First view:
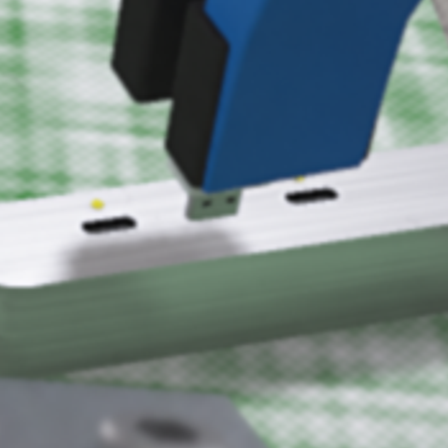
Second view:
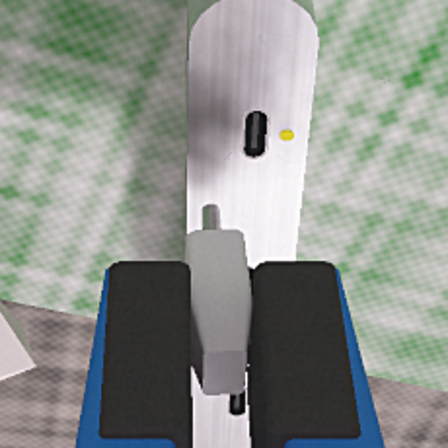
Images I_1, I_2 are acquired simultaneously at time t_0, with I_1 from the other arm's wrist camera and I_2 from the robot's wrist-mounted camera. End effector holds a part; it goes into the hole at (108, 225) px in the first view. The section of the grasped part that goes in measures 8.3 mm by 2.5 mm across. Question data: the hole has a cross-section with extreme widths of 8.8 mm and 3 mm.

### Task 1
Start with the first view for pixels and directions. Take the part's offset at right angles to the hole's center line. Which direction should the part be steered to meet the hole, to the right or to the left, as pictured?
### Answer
It should be steered to the left.
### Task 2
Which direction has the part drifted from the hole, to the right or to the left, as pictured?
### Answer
It has drifted to the right.
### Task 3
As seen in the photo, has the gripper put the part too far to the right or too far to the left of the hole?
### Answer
It has put it too far to the right.
